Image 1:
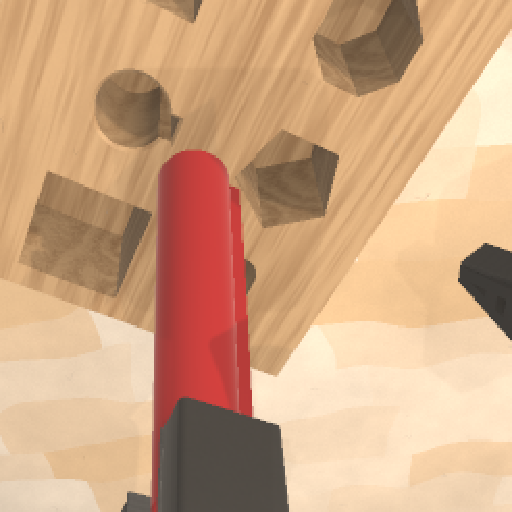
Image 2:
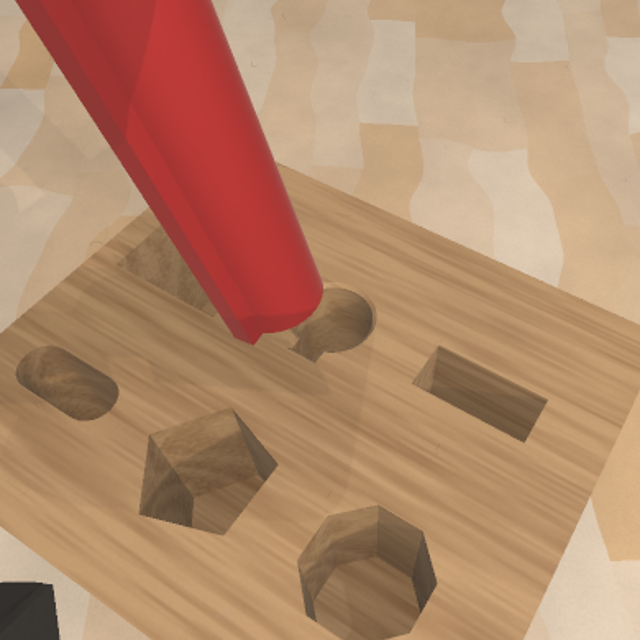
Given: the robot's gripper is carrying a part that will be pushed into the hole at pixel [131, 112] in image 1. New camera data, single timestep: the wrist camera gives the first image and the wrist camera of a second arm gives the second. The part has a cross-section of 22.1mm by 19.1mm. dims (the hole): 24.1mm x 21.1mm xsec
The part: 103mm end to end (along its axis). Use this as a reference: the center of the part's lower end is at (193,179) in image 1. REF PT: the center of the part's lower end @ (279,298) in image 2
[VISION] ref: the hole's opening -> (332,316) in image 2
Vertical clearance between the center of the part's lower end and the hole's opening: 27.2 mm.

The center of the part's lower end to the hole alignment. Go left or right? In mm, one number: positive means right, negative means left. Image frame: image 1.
-18.1
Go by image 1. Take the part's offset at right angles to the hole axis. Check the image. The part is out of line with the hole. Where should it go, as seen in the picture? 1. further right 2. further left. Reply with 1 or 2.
2
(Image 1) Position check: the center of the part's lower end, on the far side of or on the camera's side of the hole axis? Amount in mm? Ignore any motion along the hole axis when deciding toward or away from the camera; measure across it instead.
Far side, 5.1 mm
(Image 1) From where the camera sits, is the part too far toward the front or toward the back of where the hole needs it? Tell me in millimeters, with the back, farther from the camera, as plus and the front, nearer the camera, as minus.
+5.1 mm
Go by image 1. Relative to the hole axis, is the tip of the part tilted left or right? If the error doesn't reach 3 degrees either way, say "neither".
neither
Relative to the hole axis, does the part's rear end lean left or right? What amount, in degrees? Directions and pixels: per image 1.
Right, 1 degree
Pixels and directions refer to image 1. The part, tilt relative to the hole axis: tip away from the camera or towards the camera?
Towards
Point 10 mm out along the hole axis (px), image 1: (129,127)
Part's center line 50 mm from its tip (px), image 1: (195,319)
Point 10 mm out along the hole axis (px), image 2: (330,291)
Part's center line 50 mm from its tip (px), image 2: (162,63)
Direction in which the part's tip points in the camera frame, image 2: [0.18, 0.52, 0.84]
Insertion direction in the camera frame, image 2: [-0.02, 0.51, 0.86]
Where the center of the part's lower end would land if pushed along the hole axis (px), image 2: (294,369)
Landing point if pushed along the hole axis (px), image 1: (193,135)
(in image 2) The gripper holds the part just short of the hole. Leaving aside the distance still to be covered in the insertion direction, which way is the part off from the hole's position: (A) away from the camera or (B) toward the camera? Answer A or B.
B
